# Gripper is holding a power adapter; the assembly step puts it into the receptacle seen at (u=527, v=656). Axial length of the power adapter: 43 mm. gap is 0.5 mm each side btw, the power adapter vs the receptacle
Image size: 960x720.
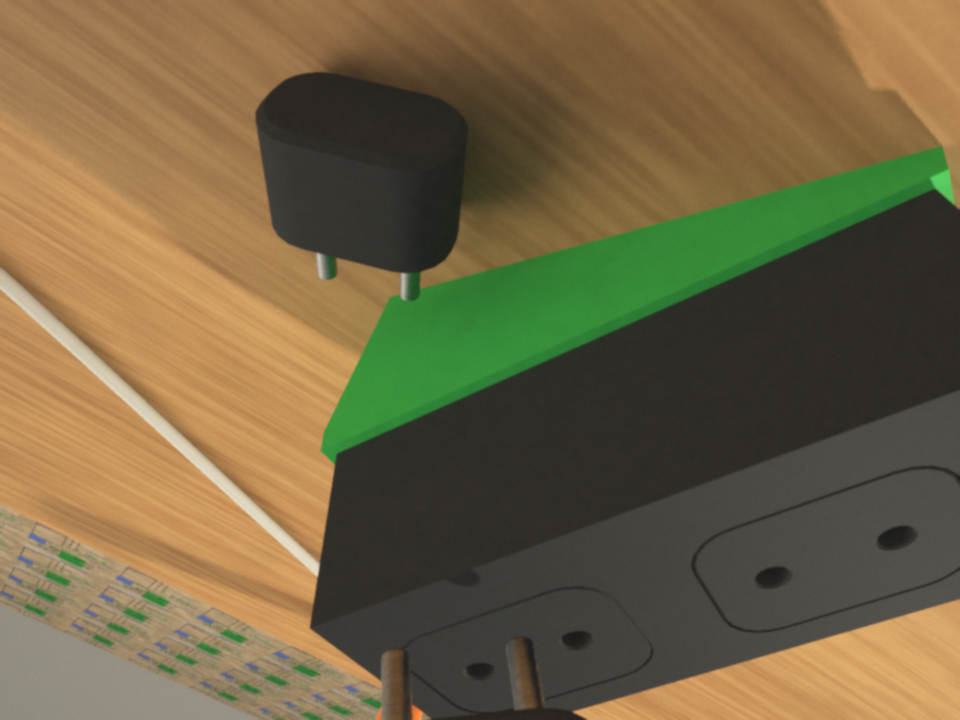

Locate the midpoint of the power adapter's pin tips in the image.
(458,648)
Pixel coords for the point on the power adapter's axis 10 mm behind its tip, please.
(463,711)
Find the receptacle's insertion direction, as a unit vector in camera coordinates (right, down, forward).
[-0.04, -0.63, 0.77]
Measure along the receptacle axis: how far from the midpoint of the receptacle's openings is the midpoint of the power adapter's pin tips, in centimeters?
0.7 cm
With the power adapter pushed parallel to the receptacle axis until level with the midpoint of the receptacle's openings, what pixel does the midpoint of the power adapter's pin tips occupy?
(457,608)
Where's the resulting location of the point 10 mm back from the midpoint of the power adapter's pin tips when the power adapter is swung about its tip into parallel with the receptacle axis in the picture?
(459,713)
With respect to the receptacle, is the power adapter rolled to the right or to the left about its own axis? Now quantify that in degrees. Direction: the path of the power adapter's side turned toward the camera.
right, 29°
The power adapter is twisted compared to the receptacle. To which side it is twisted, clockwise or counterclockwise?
Clockwise
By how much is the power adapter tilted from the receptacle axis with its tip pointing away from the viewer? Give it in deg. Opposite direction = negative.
+3
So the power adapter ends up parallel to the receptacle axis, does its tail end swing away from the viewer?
yes
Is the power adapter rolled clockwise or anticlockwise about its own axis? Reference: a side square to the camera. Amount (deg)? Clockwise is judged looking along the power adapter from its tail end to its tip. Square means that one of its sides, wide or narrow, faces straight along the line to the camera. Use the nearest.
clockwise, 2°
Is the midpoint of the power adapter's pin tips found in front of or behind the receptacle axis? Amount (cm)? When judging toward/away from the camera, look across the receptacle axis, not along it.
in front, 1.6 cm
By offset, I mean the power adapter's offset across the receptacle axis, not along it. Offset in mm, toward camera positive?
16 mm
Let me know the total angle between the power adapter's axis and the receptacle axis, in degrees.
5°
